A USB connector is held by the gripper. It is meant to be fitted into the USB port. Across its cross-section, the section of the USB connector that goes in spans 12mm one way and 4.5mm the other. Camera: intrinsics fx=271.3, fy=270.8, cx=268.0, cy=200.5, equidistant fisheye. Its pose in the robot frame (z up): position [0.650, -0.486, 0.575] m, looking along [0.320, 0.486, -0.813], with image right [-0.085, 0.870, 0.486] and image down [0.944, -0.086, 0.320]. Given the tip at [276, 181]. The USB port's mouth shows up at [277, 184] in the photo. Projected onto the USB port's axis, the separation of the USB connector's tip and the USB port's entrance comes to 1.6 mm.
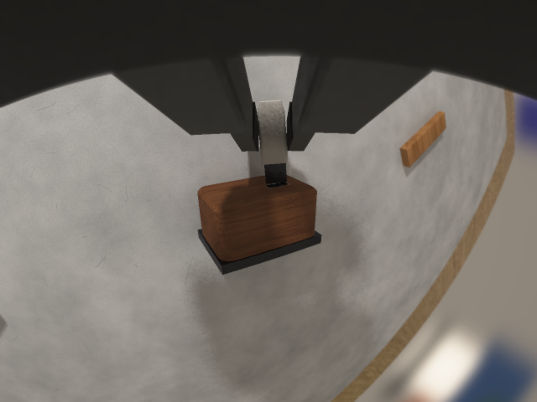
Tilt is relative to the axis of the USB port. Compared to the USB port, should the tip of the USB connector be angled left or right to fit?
Left.
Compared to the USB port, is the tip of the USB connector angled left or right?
Right.
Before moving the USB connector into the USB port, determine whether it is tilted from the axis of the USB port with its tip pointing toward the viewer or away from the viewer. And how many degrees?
2 degrees away
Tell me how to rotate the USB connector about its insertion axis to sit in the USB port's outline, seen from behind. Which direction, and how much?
Counterclockwise, 30 degrees
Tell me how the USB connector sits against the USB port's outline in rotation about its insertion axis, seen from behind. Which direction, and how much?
Clockwise, 30 degrees
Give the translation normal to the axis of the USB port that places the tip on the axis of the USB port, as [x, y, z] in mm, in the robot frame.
[0.0, 0.2, 0.9]
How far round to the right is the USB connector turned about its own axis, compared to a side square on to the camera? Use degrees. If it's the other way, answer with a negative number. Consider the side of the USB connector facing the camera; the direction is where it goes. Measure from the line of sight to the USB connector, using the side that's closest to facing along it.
-1
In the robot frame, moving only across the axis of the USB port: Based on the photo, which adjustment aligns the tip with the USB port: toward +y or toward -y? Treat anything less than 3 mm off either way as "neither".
neither
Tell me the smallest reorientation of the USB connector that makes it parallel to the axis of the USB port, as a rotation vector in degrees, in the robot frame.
[0, 0, -5]
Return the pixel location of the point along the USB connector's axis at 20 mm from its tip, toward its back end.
[273, 147]
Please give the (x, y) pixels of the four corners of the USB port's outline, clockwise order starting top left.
[265, 185], [284, 181], [289, 184], [270, 187]
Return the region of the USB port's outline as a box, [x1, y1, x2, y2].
[265, 181, 289, 187]
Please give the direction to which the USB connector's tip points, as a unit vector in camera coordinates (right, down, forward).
[0.08, 0.91, 0.40]
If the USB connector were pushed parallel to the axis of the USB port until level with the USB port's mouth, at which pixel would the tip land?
[276, 184]
